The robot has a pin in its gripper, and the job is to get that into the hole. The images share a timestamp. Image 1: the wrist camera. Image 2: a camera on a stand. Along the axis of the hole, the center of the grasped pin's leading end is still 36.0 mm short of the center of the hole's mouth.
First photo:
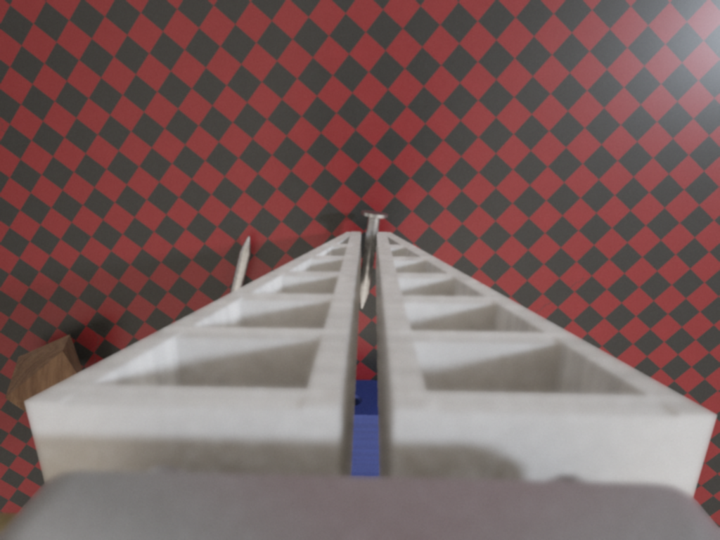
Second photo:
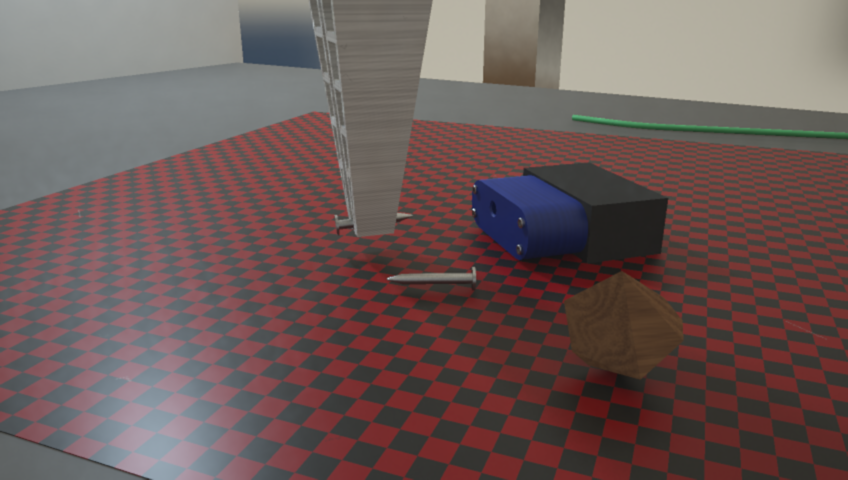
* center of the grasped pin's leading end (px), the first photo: [361, 308]
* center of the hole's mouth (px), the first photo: [352, 400]
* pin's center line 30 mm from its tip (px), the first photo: [373, 221]
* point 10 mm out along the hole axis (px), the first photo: [352, 376]
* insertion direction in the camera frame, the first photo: [-0.01, 0.95, 0.32]
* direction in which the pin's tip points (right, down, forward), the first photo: [-0.13, 0.96, 0.25]
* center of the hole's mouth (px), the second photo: [492, 208]
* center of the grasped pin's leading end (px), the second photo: [412, 215]
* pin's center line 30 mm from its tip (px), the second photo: [342, 224]
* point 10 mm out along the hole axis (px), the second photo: [471, 210]
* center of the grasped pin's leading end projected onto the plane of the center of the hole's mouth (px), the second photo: [490, 207]
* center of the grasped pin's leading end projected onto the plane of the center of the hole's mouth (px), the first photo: [360, 399]

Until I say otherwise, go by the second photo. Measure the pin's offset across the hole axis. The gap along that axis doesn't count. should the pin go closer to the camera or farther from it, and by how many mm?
closer to the camera, 3.2 mm

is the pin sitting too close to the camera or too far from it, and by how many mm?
too far from the camera, 3.2 mm

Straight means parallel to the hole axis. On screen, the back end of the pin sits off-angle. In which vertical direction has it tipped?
Down

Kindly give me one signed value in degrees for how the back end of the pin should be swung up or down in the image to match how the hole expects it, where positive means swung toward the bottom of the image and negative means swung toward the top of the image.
-2°

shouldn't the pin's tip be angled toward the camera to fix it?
no

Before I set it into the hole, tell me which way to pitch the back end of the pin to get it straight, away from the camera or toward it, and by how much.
Toward the camera by 8°

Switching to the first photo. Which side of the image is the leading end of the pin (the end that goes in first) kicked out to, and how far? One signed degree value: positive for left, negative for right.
7°
